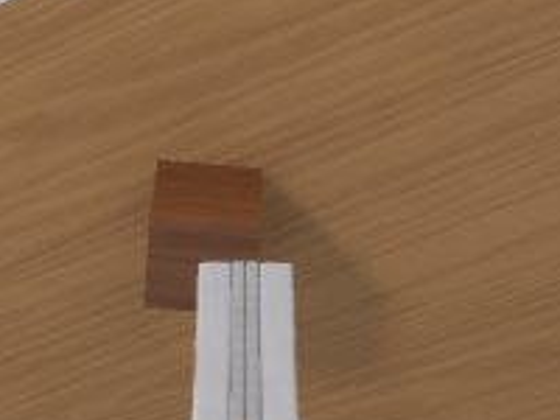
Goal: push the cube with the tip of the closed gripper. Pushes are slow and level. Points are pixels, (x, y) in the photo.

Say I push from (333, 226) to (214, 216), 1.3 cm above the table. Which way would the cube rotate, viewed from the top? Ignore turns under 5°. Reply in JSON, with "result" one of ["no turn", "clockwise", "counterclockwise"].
{"result": "counterclockwise"}
